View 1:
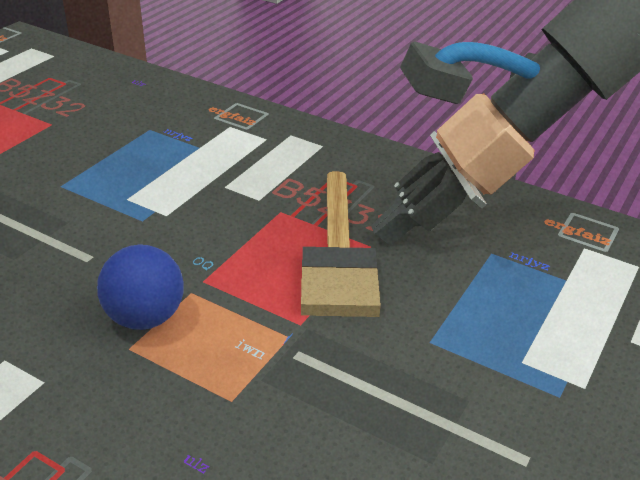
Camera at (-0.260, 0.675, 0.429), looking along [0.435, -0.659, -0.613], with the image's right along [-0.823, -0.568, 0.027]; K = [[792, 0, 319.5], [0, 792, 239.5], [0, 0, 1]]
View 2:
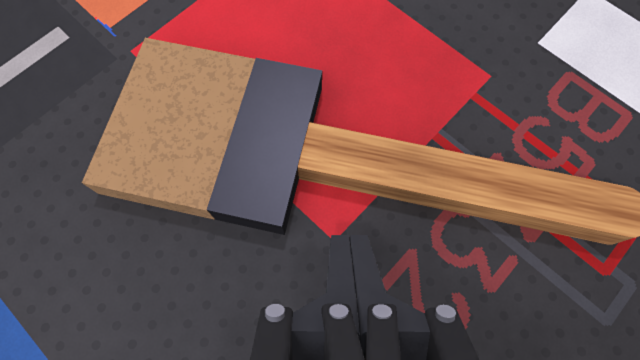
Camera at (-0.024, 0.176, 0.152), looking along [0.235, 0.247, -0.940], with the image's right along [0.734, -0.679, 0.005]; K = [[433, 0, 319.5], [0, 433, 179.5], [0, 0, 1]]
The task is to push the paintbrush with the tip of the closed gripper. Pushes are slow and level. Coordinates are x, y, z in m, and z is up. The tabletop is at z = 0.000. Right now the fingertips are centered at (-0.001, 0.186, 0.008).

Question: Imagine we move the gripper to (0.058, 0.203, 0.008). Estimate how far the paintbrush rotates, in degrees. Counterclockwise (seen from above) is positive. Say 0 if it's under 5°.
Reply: 22

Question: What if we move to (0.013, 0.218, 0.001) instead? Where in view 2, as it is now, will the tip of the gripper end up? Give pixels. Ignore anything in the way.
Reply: (314, 178)

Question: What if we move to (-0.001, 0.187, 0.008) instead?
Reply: (346, 262)
